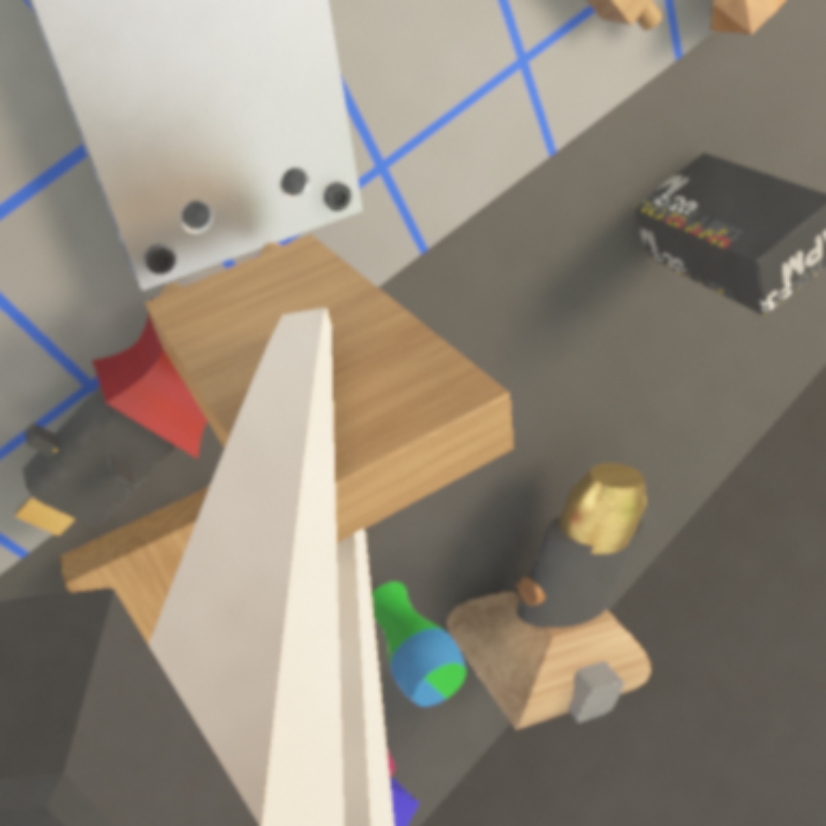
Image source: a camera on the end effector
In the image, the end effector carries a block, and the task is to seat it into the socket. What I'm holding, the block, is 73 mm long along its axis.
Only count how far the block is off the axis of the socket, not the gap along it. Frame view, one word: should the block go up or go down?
up

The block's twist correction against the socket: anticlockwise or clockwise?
The twist correction is clockwise.

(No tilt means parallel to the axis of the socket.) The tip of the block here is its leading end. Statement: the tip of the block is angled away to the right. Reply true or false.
false

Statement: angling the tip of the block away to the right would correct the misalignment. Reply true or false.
true

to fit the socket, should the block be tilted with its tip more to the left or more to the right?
right

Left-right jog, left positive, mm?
-8.4 mm

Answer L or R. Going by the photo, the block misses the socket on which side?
L

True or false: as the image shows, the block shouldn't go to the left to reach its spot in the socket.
True
